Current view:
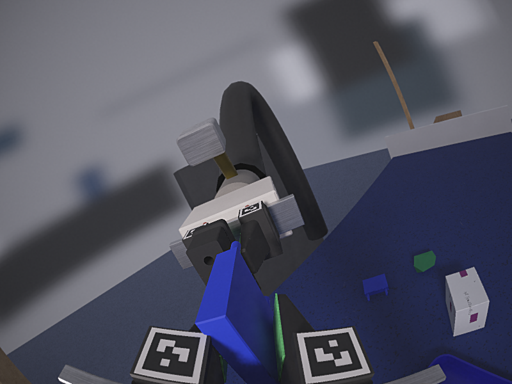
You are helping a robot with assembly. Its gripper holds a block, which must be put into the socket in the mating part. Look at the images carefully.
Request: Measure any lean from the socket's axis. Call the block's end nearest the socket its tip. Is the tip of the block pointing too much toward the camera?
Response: No
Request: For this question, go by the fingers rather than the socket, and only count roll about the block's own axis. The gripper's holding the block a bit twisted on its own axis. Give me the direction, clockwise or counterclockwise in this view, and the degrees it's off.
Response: Counterclockwise, 24.5°
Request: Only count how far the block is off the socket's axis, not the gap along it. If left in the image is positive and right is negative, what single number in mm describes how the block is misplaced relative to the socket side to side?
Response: -12.3 mm
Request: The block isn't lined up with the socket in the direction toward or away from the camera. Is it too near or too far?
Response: Too near
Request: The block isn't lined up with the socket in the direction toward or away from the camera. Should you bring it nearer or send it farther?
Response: Farther
